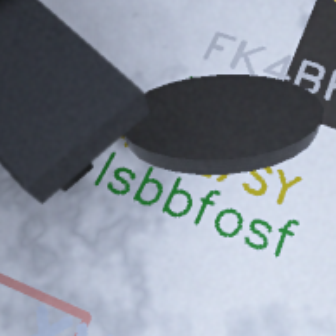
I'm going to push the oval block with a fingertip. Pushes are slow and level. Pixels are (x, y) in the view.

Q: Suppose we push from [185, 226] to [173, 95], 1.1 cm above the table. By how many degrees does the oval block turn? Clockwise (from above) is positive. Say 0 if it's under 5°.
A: 48
